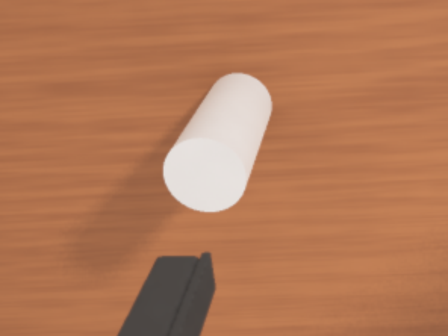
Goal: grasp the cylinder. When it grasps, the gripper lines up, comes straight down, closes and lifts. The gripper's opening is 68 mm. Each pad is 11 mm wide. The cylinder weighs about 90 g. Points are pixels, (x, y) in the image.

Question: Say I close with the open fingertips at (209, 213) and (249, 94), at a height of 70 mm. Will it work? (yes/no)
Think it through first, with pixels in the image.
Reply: Way in: clear.
The fingers overlap it by 24 mm from their tips.
Width at the pads: 36 mm
Once gripped, the pads press on it about 5° from head-on.
Weight: about 90 g
Center of mass: (225, 135), 6 mm horizontally from the middle of where it's gripped
The pads can hold that.
Answer: yes
